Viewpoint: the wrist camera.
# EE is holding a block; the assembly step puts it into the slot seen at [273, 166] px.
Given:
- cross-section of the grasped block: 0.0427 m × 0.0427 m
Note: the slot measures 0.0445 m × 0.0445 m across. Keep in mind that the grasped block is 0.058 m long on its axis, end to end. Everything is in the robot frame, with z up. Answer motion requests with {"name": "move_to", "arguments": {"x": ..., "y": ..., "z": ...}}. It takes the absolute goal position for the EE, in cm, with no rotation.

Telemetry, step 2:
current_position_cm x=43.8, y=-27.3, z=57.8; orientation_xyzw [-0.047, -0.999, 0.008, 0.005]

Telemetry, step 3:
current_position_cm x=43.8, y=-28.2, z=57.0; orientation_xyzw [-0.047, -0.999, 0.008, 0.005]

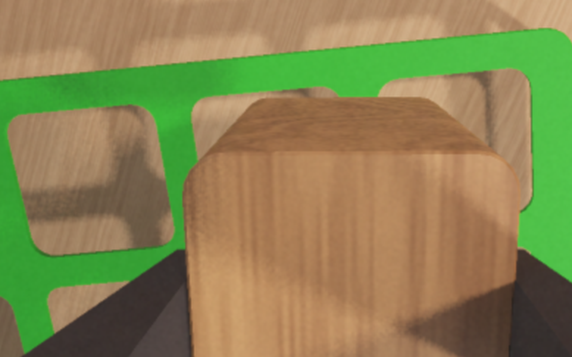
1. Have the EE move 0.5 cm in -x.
{"name": "move_to", "arguments": {"x": 43.3, "y": -28.2, "z": 57.0}}
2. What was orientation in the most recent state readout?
[-0.047, -0.999, 0.008, 0.005]
